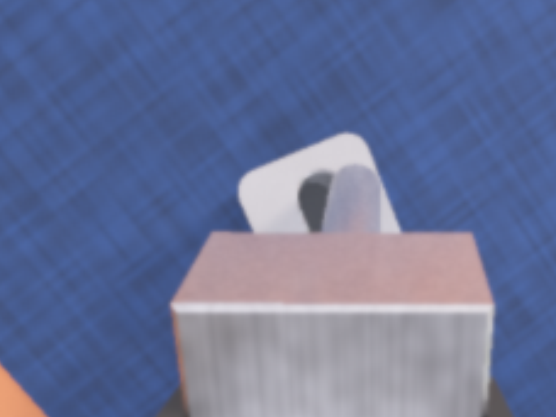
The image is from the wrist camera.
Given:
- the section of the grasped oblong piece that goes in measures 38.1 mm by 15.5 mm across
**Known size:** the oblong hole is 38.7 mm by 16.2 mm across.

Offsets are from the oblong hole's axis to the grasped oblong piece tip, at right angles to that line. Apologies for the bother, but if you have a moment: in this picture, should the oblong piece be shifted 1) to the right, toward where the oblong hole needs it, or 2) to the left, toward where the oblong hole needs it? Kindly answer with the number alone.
2
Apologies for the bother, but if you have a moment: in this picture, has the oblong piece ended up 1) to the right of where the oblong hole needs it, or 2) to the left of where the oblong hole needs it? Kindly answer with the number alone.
1
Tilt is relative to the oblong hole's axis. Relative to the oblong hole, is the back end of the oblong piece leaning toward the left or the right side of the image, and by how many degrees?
Toward the left side, 8 degrees
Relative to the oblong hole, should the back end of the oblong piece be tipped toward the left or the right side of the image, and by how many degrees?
Toward the right side, 8 degrees
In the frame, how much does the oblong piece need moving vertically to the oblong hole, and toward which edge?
1.8 mm, toward the bottom edge
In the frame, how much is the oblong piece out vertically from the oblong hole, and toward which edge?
1.8 mm, toward the top edge
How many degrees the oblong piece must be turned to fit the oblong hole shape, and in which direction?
21° counterclockwise
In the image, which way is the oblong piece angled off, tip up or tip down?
Tip up
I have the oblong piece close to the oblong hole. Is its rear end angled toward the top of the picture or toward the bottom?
Bottom
